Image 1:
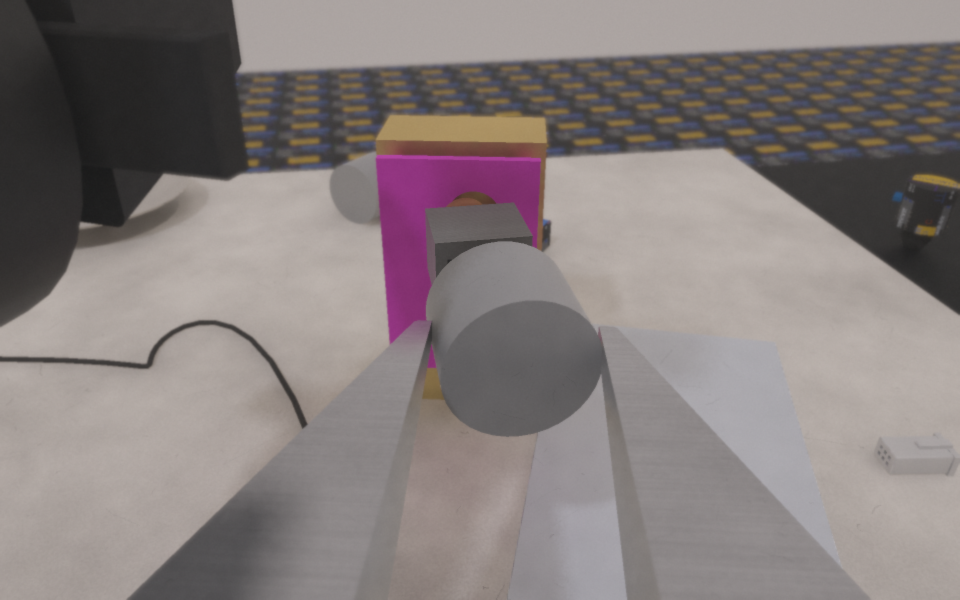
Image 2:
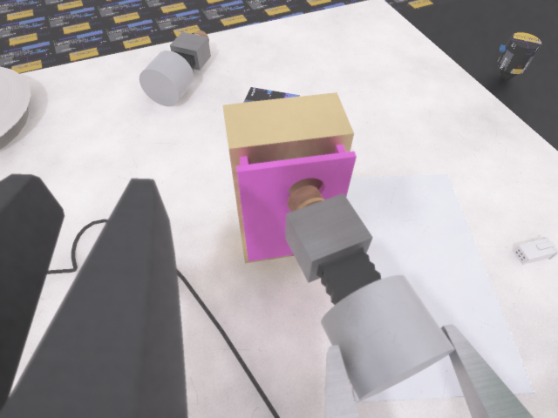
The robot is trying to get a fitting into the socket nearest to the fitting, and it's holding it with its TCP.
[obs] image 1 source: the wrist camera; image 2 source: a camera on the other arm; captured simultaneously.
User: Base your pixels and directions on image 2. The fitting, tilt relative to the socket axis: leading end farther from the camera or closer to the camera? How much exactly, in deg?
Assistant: 3.1° closer

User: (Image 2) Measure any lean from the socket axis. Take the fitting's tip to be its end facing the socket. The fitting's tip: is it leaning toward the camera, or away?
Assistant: toward

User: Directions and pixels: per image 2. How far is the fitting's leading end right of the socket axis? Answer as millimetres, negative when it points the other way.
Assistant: -2.5

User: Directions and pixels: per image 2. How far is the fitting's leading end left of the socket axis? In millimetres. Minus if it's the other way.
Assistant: 2.5

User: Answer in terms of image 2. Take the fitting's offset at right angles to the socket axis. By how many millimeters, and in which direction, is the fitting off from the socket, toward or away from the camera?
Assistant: 0.9 mm toward the camera

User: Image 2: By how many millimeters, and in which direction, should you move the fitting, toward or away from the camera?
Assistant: 0.9 mm away from the camera
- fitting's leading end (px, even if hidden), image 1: [464, 219]
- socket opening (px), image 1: [473, 216]
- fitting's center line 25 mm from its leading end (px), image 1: [478, 257]
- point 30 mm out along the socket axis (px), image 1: [466, 262]
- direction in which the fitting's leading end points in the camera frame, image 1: [-0.17, -0.50, 0.85]
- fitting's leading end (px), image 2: [302, 196]
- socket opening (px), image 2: [306, 190]
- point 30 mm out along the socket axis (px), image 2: [323, 250]
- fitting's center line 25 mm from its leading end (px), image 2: [329, 244]
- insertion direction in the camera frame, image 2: [-0.18, -0.80, 0.57]
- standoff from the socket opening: 3.4 mm
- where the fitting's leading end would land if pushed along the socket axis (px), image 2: [300, 190]
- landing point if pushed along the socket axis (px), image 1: [465, 215]
